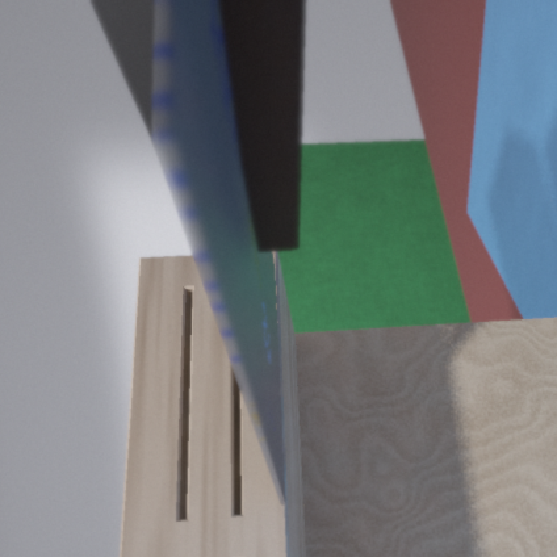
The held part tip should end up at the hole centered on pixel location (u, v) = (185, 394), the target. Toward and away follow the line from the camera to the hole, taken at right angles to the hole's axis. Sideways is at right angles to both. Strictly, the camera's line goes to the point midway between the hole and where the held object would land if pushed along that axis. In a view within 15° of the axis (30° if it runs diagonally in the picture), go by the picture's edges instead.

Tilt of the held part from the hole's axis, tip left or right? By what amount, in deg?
2° left
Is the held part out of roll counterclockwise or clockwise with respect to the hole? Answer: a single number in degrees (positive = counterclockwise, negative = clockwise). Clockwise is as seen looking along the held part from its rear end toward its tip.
0
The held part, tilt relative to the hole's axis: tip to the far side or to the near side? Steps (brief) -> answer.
If it were straight, the held part would be seen about 31° from end-on
It's seen about 26° from end-on
Its rear end leans 31 - 26 = 5° to the near side, so its tip points to the far side
=> Far side
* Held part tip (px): [277, 380]
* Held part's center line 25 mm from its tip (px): [265, 315]
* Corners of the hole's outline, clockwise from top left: [185, 290], [191, 290], [186, 514], [178, 514]
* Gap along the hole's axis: 2.3 mm
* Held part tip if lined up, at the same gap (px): [182, 388]
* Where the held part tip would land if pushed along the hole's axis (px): [279, 385]
